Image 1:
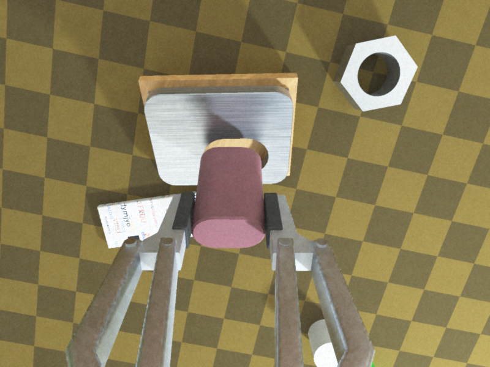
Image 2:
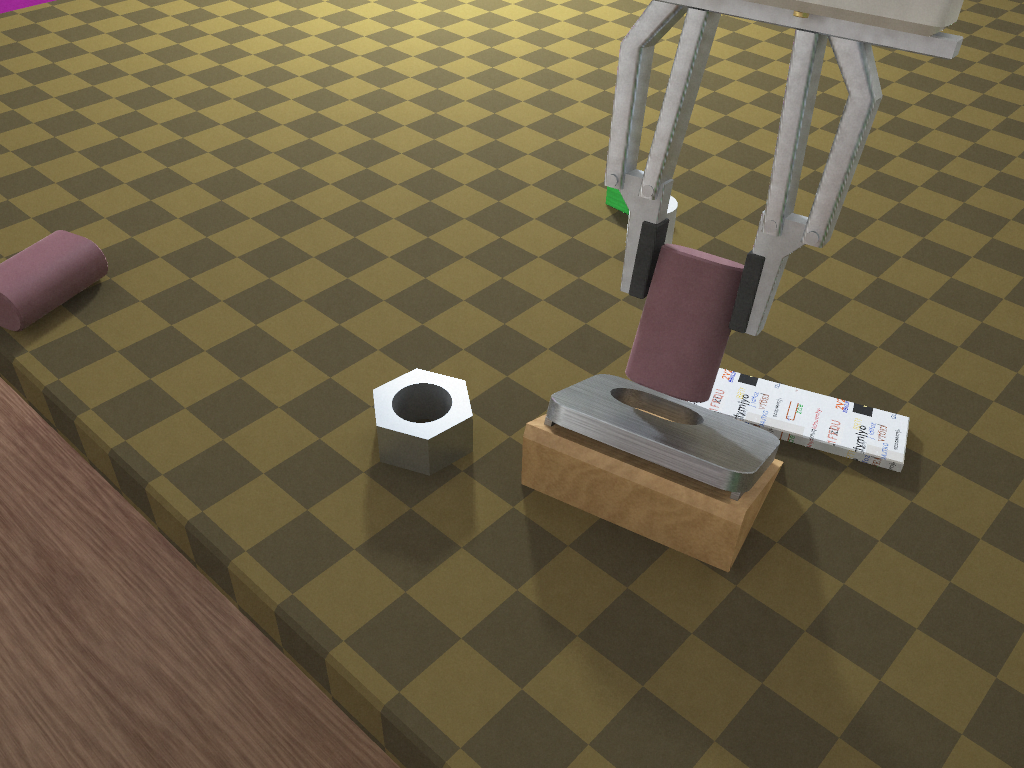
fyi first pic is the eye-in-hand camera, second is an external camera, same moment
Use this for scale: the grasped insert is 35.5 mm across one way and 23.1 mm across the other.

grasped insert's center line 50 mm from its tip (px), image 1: (228, 227)
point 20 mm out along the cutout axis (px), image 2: (670, 360)
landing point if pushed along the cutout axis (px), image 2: (659, 410)

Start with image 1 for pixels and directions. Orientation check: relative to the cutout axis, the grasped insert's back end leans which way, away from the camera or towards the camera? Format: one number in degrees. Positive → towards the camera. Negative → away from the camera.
0

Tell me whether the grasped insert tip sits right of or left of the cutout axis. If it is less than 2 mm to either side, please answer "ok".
left

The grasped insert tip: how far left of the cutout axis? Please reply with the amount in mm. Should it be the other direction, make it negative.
+2.9
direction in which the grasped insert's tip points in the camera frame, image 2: [-0.24, 0.93, 0.28]
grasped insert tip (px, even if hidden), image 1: (230, 161)

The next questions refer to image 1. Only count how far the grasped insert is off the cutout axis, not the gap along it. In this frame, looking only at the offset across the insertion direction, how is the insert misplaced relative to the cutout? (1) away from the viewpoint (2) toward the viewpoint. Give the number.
2

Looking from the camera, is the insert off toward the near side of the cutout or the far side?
Near side
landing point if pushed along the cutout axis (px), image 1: (231, 151)
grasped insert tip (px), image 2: (666, 387)
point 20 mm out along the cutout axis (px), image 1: (235, 179)
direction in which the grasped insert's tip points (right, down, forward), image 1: [-0.01, -0.68, 0.73]
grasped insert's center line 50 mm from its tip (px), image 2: (702, 267)

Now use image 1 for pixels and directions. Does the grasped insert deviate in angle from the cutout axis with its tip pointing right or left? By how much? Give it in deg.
0 deg
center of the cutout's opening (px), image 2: (656, 405)
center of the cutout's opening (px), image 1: (235, 157)
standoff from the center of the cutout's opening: 10.1 mm

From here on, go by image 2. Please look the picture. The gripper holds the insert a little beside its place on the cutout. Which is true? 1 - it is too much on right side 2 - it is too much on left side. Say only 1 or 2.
1

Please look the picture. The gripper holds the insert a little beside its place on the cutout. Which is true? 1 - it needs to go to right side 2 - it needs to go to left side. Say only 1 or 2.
2
